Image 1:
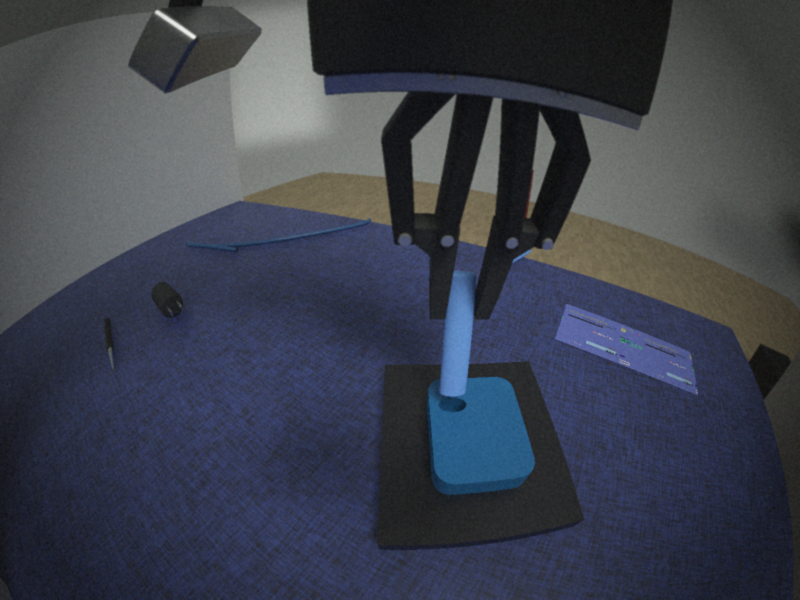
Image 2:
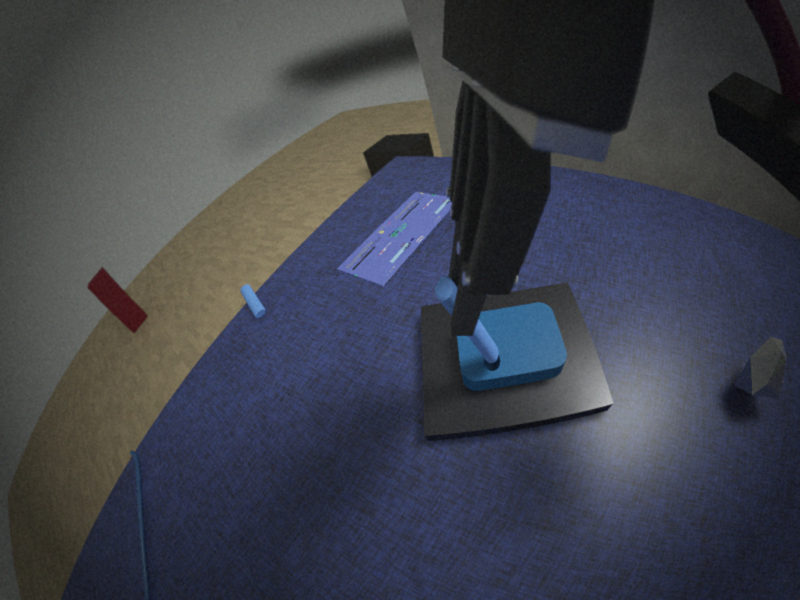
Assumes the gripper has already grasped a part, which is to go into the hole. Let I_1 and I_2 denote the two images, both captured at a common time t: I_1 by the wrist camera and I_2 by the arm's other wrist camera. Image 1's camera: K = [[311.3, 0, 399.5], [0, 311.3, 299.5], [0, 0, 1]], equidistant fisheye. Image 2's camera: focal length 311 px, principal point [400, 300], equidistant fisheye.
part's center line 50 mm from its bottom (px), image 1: [459, 305]
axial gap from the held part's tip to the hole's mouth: 10.6 mm
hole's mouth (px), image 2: [491, 359]
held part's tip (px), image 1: [452, 393]
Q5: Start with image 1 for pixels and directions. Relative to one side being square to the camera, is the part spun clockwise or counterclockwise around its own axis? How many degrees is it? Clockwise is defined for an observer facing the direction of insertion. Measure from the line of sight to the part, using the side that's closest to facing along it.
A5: counterclockwise, 11.8°
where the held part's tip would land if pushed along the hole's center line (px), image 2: [491, 361]
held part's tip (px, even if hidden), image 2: [491, 353]
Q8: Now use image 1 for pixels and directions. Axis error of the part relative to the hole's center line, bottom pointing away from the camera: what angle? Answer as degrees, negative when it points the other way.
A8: -17.2
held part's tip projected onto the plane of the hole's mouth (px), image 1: [450, 404]
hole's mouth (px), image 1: [452, 404]
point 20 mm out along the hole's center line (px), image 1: [457, 381]
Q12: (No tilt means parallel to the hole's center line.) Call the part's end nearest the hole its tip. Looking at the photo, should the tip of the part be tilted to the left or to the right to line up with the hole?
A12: To the left.
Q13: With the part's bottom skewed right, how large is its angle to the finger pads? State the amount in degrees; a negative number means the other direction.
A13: -0.6
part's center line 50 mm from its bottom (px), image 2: [457, 306]
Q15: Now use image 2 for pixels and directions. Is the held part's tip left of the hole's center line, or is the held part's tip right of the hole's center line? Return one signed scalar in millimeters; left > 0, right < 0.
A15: -0.1
